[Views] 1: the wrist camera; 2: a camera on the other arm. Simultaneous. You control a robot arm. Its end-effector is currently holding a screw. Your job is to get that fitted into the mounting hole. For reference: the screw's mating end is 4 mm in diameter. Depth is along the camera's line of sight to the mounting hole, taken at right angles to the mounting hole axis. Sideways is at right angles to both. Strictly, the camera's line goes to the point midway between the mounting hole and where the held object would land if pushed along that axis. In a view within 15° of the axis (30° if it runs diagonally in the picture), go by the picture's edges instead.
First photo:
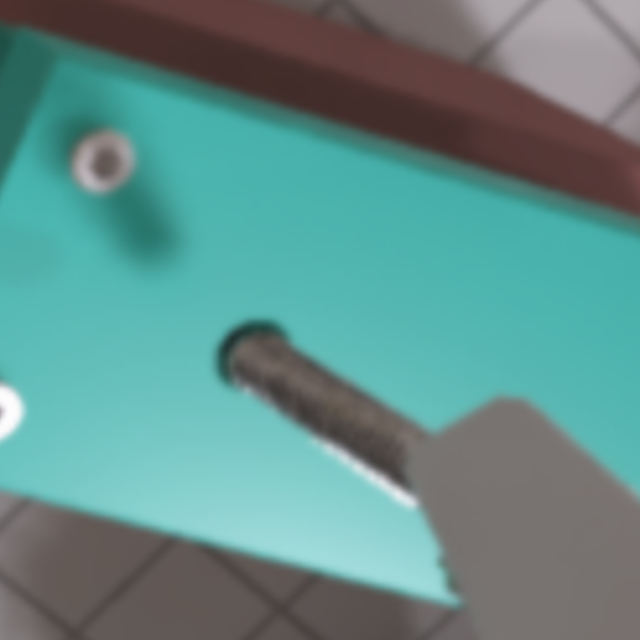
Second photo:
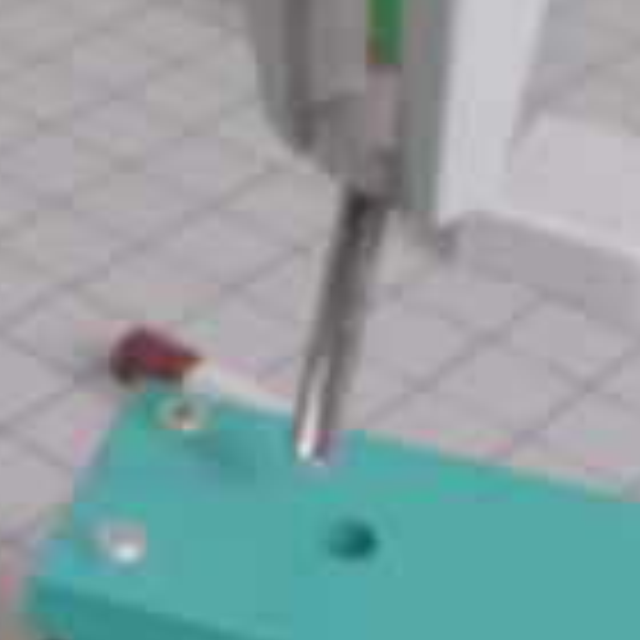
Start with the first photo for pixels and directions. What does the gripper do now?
Tilt the screw's tail end 5° down in the image, pivoting on its tip. Move the screw 4.2 mm away from the camera. Then guide it straight in.
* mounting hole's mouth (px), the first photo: (253,355)
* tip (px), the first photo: (256,360)
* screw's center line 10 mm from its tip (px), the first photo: (352,422)
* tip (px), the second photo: (310,452)
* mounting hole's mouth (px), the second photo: (345,539)
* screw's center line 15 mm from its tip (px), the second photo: (347,282)
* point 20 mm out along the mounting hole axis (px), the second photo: (381,324)
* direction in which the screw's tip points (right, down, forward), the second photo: [-0.12, 0.84, 0.53]
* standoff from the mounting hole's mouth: 6.2 mm
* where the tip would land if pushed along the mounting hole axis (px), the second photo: (300,515)
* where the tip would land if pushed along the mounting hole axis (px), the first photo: (210,319)
